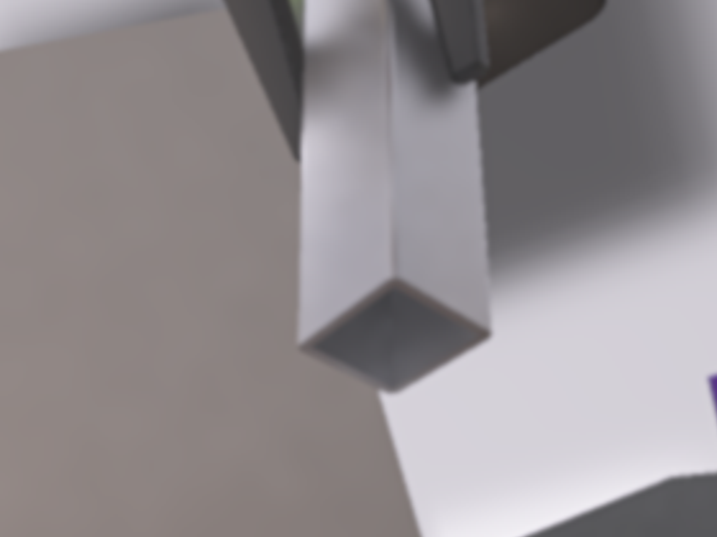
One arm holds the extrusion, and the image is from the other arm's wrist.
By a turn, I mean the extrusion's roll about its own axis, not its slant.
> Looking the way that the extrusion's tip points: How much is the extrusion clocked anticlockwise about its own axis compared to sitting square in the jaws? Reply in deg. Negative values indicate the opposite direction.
-18
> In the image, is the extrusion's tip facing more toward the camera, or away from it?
toward
